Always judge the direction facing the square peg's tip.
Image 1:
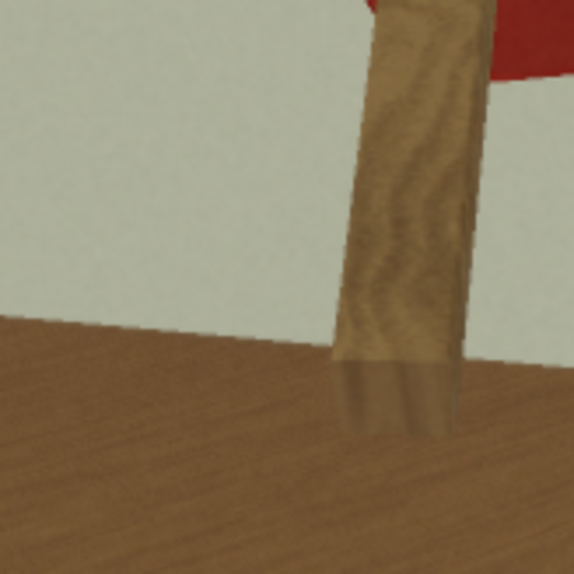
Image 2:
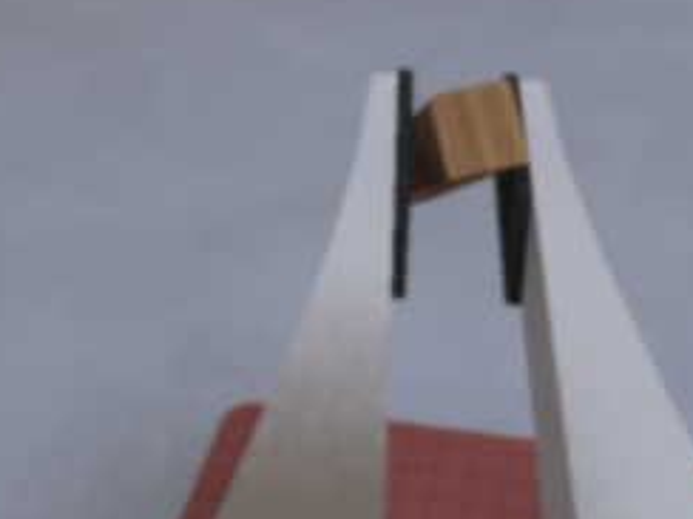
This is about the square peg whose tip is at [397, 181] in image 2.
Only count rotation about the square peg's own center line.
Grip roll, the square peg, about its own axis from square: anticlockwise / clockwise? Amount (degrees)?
15° clockwise
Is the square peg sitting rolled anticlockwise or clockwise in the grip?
clockwise
